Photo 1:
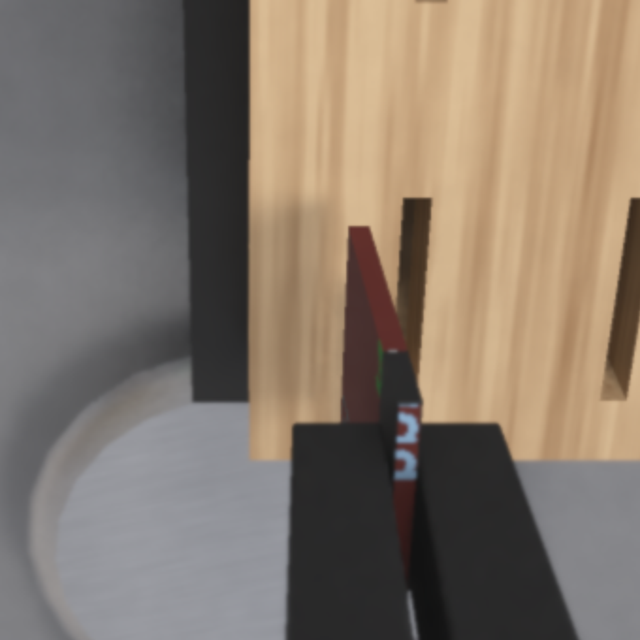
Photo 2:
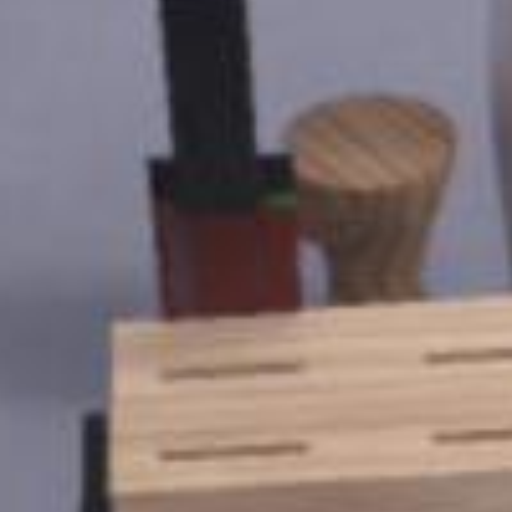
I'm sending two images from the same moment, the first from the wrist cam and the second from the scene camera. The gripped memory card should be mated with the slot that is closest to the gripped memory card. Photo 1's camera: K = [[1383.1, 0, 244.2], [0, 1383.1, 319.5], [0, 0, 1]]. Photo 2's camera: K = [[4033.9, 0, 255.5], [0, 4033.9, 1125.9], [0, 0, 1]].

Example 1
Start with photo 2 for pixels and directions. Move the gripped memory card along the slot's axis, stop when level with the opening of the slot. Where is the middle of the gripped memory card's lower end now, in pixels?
(235, 349)
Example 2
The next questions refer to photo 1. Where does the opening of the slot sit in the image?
(410, 303)
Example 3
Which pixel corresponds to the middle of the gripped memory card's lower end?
(353, 330)
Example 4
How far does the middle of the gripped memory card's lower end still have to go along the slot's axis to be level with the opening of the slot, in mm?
7.0 mm
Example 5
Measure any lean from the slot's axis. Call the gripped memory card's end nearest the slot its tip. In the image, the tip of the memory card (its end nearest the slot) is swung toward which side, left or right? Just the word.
left
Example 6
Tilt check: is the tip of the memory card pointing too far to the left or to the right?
left
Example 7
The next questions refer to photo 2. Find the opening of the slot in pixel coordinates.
(232, 371)
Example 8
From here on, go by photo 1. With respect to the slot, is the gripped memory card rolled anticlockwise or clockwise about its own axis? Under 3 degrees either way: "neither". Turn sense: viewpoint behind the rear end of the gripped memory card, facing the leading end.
neither
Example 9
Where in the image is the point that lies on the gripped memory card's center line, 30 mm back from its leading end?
(398, 510)
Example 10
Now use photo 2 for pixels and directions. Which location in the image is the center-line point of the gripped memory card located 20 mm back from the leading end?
(224, 216)
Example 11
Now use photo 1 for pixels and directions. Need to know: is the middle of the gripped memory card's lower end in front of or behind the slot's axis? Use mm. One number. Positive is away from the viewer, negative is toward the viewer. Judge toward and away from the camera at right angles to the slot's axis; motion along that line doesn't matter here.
-1.9
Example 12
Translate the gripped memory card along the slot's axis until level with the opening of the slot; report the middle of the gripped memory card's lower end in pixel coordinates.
(349, 298)
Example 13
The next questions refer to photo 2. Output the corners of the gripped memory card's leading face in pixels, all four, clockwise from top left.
(161, 315), (302, 306), (303, 313), (161, 323)
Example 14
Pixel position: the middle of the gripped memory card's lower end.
(232, 314)
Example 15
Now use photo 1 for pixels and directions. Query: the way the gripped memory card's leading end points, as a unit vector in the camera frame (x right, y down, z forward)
[-0.06, -0.49, 0.87]
